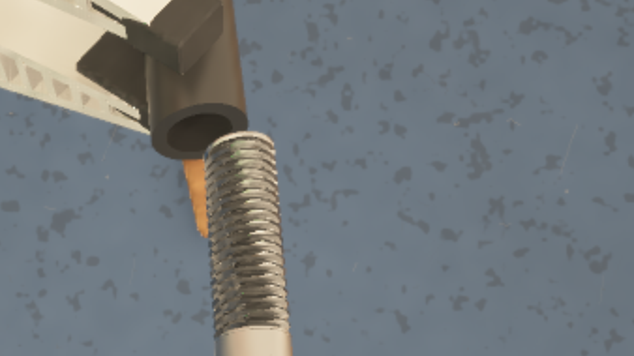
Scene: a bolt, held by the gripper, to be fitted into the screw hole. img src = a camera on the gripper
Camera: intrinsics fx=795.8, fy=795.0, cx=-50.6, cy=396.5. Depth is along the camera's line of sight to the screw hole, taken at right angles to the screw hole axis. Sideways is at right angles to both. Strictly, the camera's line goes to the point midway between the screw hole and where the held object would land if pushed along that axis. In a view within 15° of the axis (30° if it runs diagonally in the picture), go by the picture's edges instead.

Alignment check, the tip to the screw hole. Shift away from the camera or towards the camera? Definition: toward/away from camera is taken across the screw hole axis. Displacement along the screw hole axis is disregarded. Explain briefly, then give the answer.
Tip at (238, 150), screw hole at (198, 133)
Gap along the axis ≈ 11.1 mm
Pushed straight in, it lands at (231, 97)
Its miss has a component of 28.1 px towards the camera
Scale that way ≈ 3.22 px/mm
Offset = 28.1 / 3.22 = 8.7 mm
Answer: away
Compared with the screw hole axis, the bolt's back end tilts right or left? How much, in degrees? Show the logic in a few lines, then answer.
Tip at (238, 150)
30 mm back along its center line: (249, 306)
If it were straight, that would be at (257, 307)
The difference has a component of 7.1 px left
At about 6.54 px/mm, that's 7.1 / 6.54 = 1.1 mm
Its back end leans asin(1.1 / 30) = 2° that way, so its tip points right
Answer: left, 2°
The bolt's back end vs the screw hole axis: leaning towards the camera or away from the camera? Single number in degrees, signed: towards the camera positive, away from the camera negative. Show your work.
If it were straight, the bolt would be seen about 57° from end-on
It's seen about 56° from end-on
Its back end leans 57 - 56 = 1° towards the camera, so its tip points away from the camera
Answer: 1
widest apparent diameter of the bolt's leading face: 70 px
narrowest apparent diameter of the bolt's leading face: 37 px
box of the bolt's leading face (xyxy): [204, 130, 273, 169]
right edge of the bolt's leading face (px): (273, 144)
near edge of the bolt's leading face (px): (236, 130)
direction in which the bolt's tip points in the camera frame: [0.05, -0.95, 0.31]
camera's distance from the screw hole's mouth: 16.8 cm
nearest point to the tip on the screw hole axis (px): (204, 183)
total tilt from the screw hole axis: 2°
